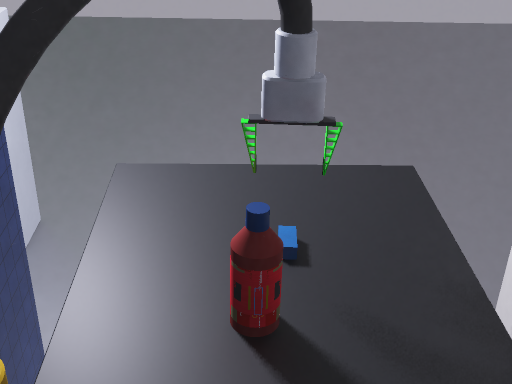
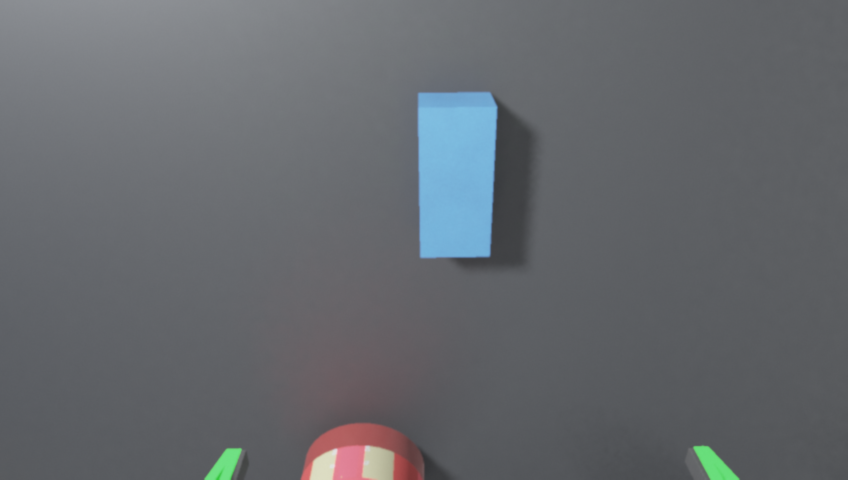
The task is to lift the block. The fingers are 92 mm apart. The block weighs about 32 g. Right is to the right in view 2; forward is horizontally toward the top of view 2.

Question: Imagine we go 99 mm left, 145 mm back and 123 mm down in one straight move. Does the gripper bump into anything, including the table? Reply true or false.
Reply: true
